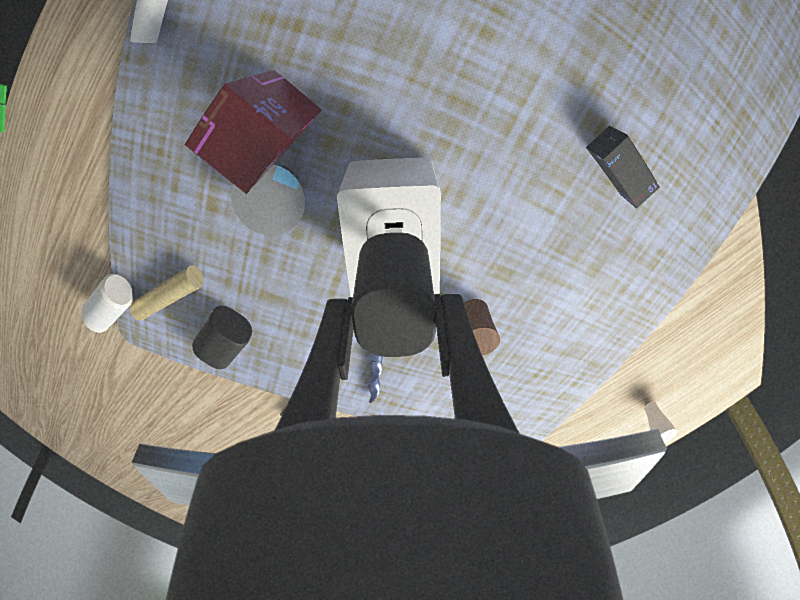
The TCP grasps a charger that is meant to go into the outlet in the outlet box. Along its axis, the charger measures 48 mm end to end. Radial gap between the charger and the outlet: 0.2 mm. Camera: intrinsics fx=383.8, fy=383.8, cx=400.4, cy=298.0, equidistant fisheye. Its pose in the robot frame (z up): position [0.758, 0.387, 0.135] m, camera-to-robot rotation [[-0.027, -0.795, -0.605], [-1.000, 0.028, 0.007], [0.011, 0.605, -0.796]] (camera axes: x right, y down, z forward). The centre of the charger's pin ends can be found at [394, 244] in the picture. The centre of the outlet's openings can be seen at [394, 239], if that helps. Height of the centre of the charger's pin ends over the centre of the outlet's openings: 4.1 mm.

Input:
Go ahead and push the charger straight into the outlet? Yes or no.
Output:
Yes. It's lined up and straight, so guide it straight in.
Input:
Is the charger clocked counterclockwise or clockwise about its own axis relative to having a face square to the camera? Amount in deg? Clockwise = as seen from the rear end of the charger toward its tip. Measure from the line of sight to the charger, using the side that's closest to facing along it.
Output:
counterclockwise, 3.2°
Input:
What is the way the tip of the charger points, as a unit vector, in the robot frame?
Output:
[0.01, 0.00, -1.00]
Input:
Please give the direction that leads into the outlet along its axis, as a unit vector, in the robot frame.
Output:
[0.00, 0.00, -1.00]
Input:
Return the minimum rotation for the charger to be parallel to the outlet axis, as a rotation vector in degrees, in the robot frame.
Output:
[0, 0, 0]
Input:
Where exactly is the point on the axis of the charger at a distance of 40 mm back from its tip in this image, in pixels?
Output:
[394, 309]
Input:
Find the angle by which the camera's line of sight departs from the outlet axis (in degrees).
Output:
28.5°
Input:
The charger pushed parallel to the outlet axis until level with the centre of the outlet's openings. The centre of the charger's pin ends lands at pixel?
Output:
[394, 239]
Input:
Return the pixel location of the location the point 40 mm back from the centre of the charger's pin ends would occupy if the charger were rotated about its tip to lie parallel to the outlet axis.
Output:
[394, 308]
